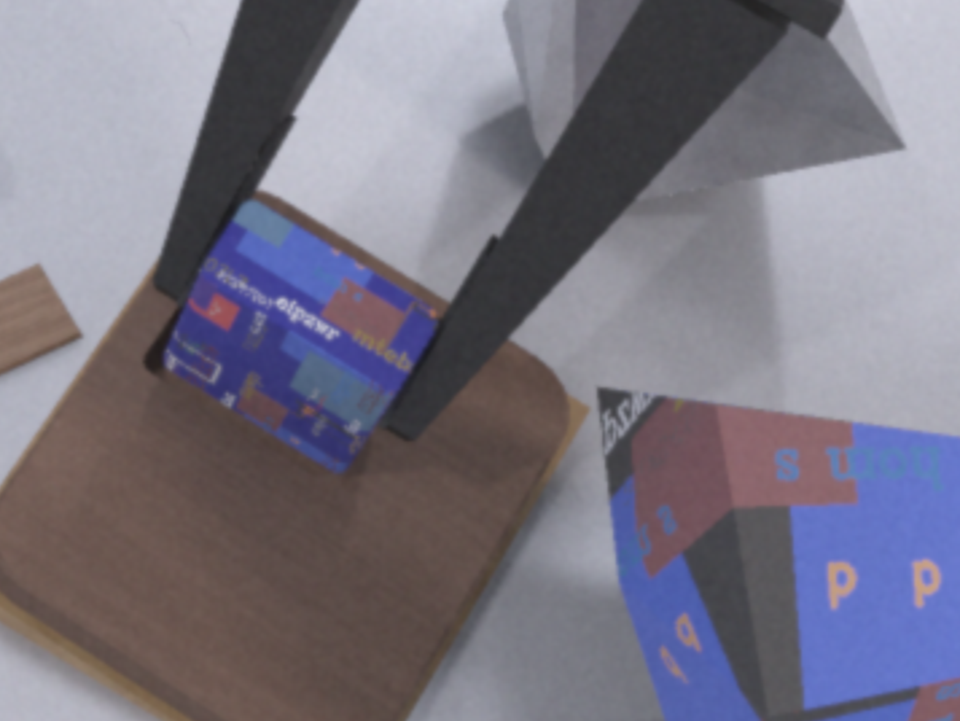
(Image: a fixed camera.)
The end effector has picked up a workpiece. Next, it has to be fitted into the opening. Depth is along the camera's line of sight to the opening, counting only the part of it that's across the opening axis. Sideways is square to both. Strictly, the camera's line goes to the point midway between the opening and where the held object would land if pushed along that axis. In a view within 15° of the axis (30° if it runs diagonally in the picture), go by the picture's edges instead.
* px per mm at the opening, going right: 5.5
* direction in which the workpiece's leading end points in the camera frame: [-0.11, 0.42, 0.90]
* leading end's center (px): (273, 382)
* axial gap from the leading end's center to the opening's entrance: 3.9 mm
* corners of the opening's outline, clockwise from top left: (189, 289), (372, 405), (323, 482), (137, 365)
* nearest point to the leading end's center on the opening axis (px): (259, 376)
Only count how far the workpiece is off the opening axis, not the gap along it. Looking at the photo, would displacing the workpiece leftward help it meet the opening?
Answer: Yes
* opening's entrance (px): (255, 385)
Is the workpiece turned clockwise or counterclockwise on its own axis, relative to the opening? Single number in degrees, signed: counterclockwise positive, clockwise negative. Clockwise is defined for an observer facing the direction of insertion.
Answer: +0.9
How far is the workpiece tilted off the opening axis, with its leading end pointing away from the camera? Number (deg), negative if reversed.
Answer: +3.3
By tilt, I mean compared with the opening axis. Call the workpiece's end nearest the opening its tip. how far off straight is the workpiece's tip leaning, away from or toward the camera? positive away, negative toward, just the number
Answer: +3.3°
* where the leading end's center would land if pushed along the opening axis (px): (269, 390)
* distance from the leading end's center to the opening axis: 2.8 mm
